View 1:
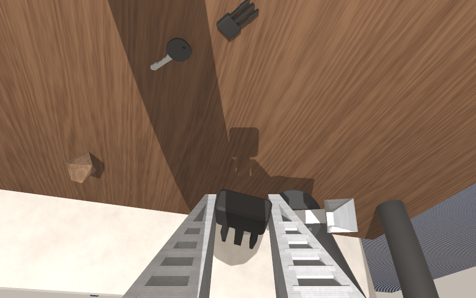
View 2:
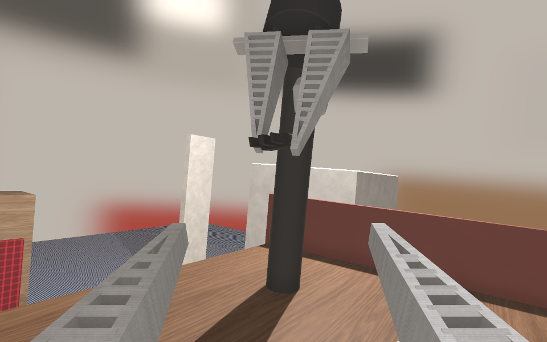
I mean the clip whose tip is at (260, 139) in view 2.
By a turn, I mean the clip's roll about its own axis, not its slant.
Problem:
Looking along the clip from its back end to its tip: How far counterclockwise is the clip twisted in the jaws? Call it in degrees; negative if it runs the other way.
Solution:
-13.7
